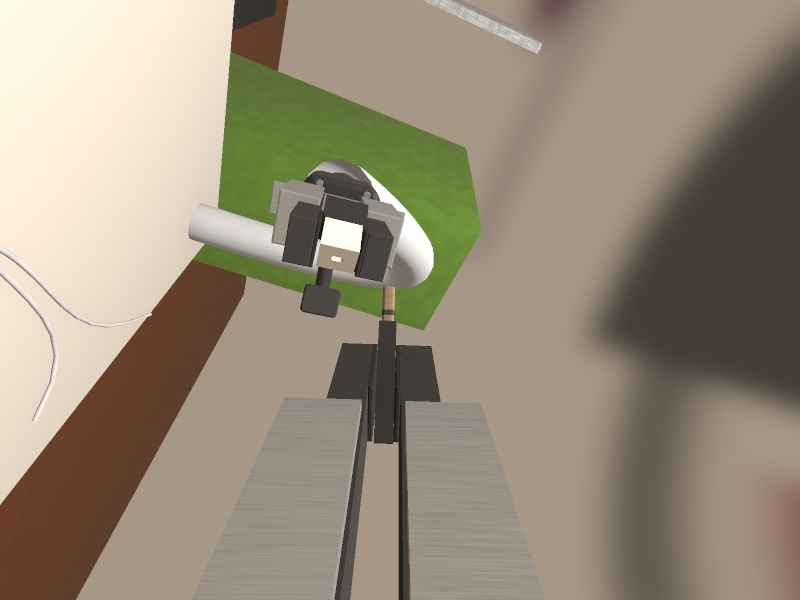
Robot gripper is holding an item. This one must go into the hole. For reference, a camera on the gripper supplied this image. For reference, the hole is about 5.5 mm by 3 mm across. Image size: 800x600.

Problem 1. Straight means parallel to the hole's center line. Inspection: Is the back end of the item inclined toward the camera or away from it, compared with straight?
The back end is inclined 15° away from the camera.
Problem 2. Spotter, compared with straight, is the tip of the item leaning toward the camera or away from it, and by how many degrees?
Toward the camera, 15°
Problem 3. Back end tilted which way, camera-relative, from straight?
Away from the camera.
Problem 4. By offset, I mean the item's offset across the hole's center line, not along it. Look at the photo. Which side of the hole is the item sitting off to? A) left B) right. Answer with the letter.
B
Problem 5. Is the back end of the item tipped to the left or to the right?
right
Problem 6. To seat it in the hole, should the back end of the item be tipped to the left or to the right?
left
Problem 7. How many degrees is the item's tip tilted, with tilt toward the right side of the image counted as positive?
-2°
